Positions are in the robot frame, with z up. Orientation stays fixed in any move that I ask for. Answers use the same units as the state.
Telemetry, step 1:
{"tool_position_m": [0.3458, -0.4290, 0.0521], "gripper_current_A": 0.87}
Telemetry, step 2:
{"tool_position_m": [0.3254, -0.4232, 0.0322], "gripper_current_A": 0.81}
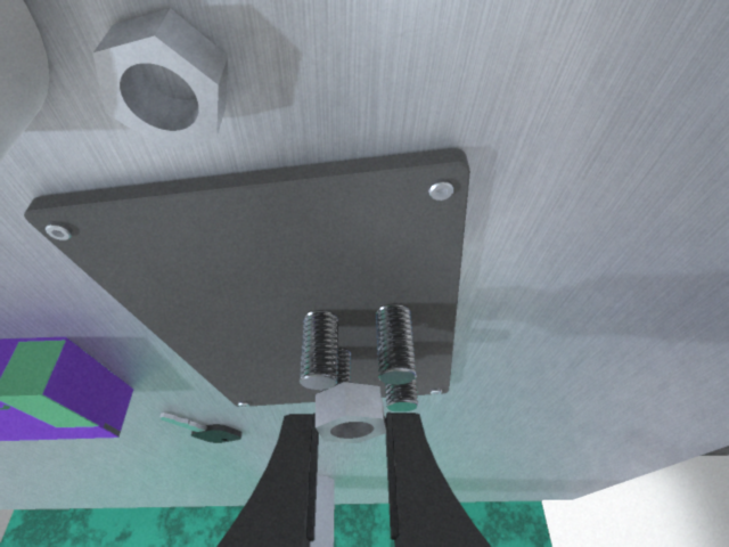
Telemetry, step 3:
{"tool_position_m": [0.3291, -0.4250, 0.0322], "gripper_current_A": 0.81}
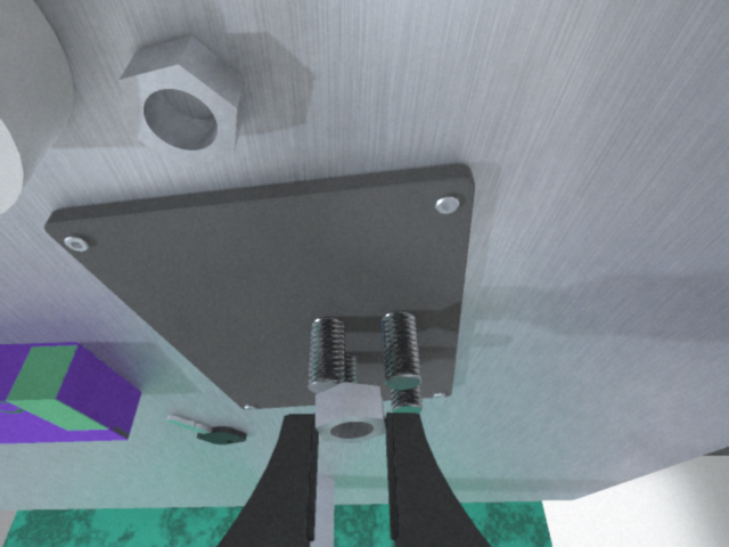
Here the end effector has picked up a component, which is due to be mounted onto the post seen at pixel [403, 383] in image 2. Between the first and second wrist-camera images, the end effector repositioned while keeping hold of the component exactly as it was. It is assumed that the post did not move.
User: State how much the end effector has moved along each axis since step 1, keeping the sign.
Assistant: [-0.0167, 0.0040, -0.0199]

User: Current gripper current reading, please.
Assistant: 0.81 A

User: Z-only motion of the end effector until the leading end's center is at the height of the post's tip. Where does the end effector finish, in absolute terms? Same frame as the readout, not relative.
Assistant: [0.3291, -0.4250, 0.0285]

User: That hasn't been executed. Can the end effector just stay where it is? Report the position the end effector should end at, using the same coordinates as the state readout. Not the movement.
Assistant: [0.3291, -0.4250, 0.0322]
